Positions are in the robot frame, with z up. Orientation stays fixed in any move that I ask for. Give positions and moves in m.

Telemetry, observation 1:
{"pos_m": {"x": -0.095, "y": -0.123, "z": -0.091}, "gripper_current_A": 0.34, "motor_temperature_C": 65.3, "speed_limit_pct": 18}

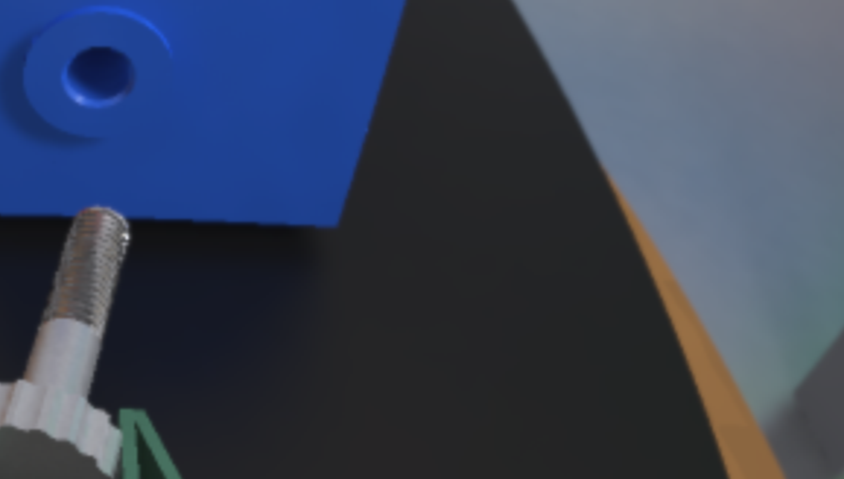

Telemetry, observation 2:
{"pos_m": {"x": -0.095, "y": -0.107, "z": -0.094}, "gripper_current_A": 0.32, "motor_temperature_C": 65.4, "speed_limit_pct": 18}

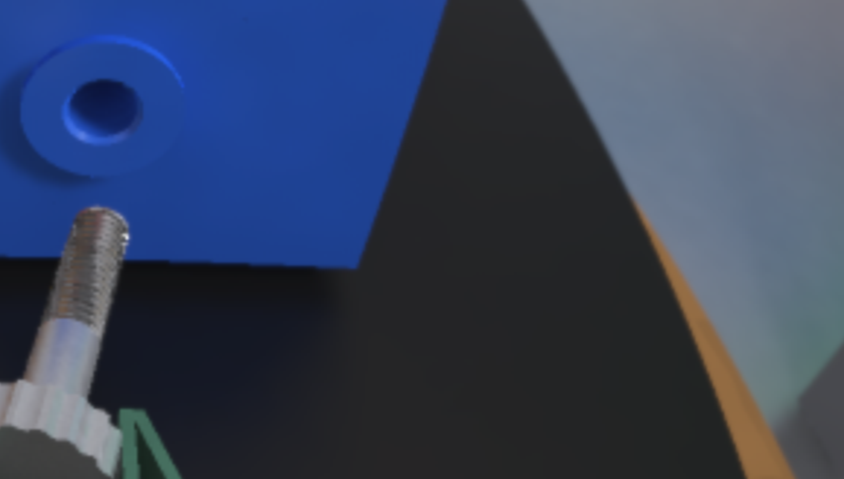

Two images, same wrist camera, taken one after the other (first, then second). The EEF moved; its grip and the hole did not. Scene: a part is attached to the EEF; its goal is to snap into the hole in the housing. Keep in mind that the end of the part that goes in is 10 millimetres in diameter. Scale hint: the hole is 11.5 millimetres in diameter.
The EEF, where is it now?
{"x": -0.095, "y": -0.107, "z": -0.094}
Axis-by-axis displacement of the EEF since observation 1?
{"x": 0.000, "y": 0.016, "z": -0.003}
